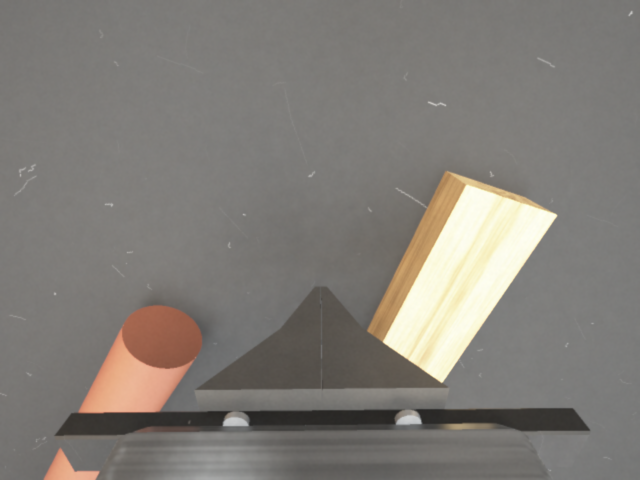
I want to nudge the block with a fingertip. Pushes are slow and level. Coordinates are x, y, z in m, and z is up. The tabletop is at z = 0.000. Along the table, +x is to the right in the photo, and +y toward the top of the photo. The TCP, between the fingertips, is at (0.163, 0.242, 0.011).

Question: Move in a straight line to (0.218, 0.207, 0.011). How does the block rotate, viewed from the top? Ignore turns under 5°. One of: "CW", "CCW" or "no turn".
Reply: CCW
